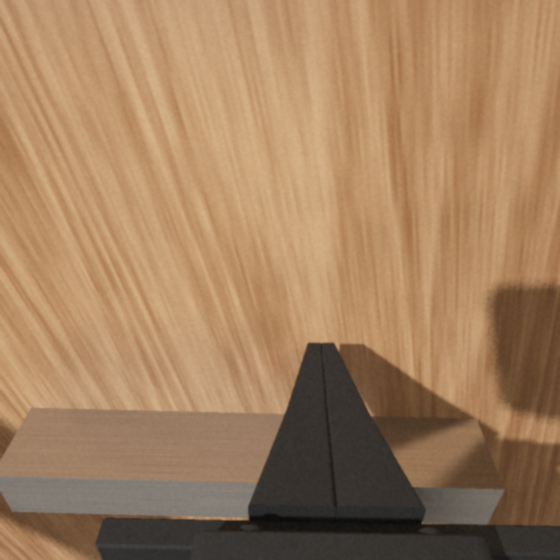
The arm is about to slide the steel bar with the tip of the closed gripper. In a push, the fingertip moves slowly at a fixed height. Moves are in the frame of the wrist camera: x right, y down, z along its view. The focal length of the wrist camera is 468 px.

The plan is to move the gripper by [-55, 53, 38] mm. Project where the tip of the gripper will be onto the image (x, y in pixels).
[172, 472]

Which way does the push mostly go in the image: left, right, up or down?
left

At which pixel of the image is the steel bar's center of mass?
[250, 463]

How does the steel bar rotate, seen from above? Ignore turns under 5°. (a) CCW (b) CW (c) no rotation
a

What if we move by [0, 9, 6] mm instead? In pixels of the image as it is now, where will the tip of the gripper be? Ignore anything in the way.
[318, 376]

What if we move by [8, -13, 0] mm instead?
[346, 308]

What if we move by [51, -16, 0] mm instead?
[485, 301]

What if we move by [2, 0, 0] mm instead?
[325, 352]

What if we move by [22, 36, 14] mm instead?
[381, 451]
